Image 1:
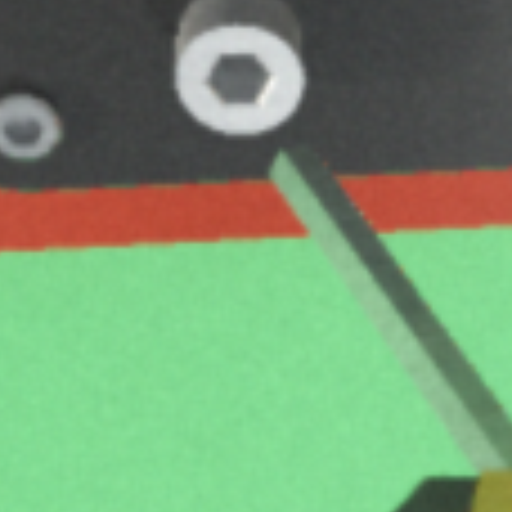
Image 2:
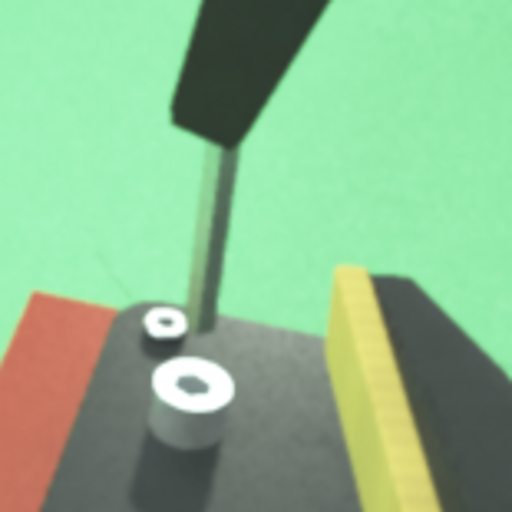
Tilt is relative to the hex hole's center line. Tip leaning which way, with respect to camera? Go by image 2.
Away from the camera.

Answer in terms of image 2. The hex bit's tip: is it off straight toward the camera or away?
Away, by 19.2°.

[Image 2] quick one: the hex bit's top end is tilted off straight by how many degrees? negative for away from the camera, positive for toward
+19.2°

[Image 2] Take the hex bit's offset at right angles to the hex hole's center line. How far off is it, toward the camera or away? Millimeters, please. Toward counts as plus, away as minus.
+3 mm
